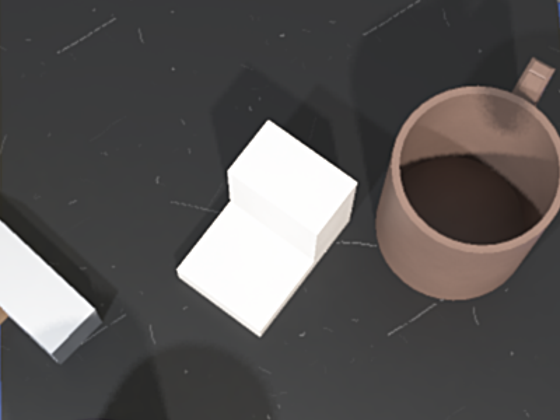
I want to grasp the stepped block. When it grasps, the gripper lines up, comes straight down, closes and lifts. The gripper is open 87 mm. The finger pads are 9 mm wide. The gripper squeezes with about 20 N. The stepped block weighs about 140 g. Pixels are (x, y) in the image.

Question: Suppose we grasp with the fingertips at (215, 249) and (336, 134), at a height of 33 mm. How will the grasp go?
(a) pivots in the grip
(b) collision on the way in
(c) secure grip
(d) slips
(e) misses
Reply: c
